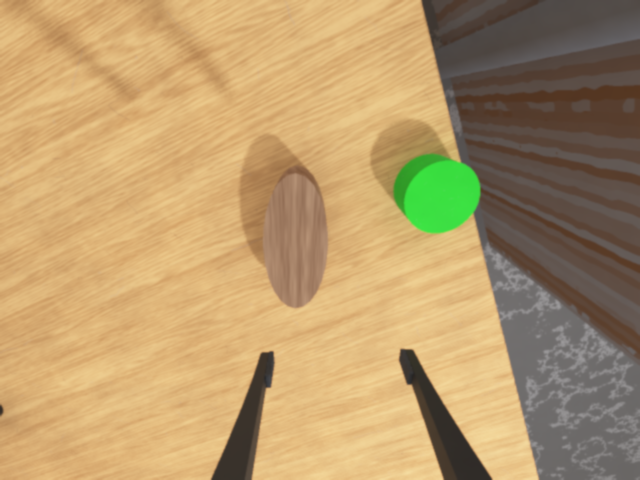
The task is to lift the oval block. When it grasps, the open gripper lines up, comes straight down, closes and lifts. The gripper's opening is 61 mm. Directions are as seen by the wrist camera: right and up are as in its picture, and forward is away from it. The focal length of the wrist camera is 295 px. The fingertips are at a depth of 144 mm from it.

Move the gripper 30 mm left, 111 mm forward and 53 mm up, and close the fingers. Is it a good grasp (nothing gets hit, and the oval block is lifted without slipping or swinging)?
Yes

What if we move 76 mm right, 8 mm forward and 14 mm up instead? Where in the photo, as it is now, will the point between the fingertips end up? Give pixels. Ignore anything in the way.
(482, 322)

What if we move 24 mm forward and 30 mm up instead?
(334, 285)
